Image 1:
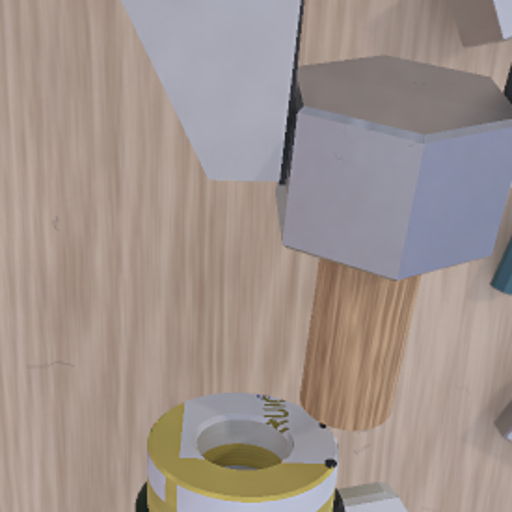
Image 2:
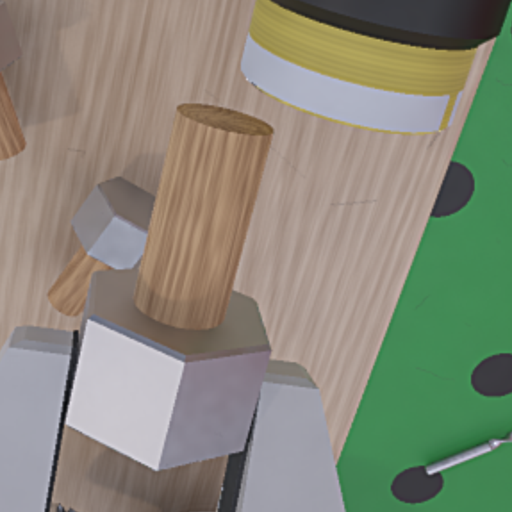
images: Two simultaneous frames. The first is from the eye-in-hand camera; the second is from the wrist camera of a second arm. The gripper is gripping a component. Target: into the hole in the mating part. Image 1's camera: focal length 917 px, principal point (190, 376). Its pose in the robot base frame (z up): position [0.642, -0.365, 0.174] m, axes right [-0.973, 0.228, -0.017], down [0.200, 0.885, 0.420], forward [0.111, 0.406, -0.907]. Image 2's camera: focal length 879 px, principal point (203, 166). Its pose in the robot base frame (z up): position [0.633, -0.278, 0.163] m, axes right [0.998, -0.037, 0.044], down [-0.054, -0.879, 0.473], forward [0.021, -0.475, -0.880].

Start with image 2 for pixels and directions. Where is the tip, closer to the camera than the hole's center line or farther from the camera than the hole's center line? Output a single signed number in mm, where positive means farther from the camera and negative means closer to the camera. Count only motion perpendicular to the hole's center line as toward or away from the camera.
-2.0

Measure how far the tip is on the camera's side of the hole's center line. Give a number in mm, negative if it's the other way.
2.0

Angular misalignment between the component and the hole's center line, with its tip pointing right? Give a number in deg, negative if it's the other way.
0

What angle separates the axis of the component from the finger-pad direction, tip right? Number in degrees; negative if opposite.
2

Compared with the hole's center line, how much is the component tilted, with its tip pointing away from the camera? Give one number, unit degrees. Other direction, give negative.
6

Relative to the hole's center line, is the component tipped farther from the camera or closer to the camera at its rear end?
Closer

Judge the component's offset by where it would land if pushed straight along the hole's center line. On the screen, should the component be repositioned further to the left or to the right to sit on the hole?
It should be repositioned further to the right.

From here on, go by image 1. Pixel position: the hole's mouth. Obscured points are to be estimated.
(242, 440)

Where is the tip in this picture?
(345, 401)

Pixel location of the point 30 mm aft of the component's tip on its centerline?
(392, 144)

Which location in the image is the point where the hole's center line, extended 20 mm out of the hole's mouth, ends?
(252, 279)

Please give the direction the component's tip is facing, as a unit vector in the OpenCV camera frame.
[-0.05, 0.81, 0.58]

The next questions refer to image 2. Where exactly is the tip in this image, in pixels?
(225, 118)

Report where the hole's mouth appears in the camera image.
(344, 93)

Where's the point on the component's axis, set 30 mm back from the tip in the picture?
(162, 373)

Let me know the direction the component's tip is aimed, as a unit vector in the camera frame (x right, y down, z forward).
[0.23, -0.93, -0.28]

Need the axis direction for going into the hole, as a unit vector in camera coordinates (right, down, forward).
[0.21, -0.90, -0.37]

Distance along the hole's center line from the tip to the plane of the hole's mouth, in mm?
5.2 mm

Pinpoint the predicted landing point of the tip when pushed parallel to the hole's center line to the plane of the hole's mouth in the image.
(236, 71)

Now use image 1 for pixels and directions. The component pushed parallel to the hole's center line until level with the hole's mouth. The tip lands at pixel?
(340, 440)
